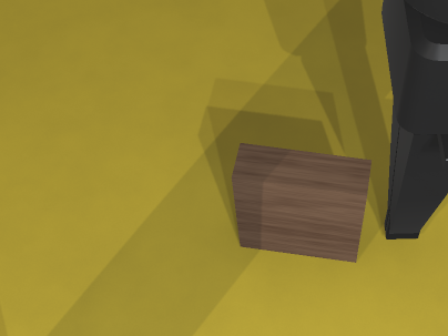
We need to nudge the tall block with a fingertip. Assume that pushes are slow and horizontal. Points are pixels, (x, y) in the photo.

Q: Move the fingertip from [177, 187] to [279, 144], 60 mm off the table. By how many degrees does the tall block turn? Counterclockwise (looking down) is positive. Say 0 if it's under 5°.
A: -27
